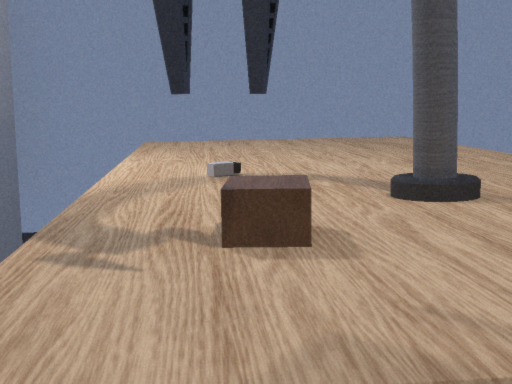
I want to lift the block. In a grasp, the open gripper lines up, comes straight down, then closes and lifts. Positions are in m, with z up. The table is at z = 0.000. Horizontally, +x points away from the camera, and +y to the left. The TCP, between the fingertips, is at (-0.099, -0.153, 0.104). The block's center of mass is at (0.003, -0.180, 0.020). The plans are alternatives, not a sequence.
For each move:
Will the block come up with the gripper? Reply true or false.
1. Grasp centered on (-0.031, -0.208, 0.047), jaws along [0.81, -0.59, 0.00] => false
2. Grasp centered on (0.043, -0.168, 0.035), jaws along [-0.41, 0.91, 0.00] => false
